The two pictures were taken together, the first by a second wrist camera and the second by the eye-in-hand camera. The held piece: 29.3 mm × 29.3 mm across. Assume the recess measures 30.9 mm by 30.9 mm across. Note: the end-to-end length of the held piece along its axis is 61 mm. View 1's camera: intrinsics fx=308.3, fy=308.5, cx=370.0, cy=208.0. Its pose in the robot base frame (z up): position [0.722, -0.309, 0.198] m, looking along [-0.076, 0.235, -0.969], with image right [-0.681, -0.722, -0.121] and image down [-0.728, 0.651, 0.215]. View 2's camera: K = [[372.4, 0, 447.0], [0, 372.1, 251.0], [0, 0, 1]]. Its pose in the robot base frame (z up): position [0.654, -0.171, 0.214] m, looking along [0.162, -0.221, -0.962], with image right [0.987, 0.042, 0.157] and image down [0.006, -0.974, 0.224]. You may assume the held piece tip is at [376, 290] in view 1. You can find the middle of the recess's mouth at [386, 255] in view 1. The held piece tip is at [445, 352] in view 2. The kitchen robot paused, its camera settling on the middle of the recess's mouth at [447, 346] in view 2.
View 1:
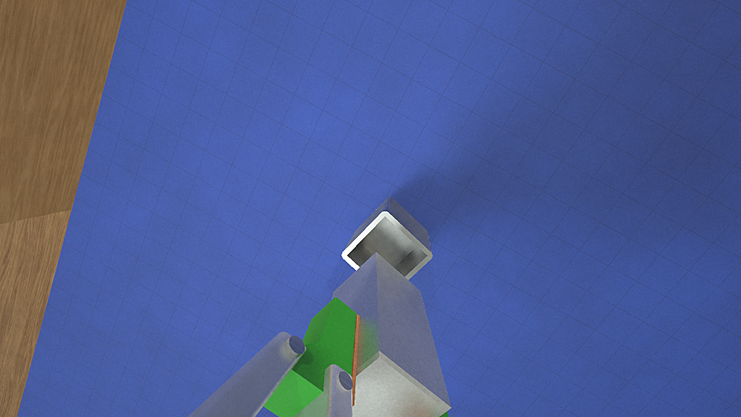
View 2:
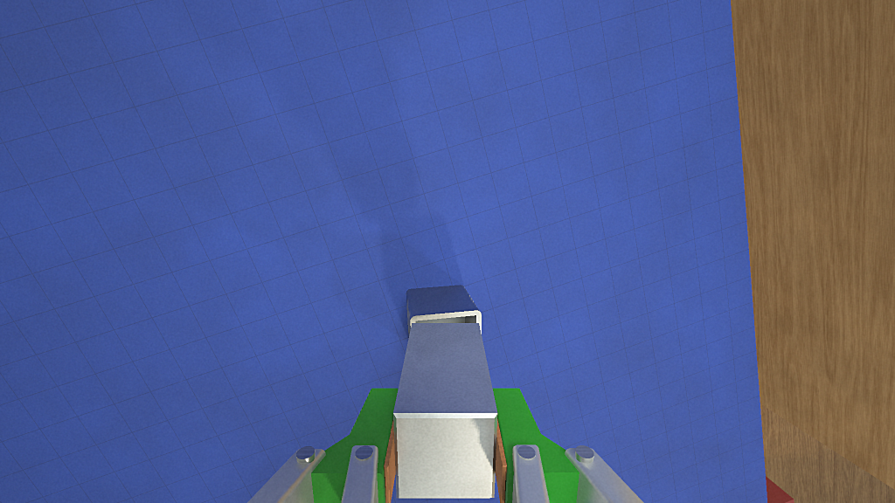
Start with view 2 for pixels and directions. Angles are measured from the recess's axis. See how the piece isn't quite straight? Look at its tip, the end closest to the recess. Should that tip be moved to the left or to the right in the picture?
Left

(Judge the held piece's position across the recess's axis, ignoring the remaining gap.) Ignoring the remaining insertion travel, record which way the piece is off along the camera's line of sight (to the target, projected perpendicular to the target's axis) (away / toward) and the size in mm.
Toward, 9.5 mm

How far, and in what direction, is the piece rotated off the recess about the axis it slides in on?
2 degrees clockwise

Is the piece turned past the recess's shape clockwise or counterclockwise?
clockwise
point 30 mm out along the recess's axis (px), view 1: [381, 280]
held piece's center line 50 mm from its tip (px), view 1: [379, 378]
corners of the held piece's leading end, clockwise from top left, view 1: [336, 291], [376, 253], [417, 289], [377, 324]
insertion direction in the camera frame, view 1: [0.12, -0.21, 0.97]
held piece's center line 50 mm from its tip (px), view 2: [445, 431]
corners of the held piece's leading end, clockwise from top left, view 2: [414, 324], [476, 323], [475, 379], [415, 379]
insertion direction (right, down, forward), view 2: [-0.16, -0.22, 0.96]
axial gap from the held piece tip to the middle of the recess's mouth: 22.2 mm
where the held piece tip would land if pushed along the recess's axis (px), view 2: [438, 331]
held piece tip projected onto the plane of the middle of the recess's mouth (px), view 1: [380, 271]
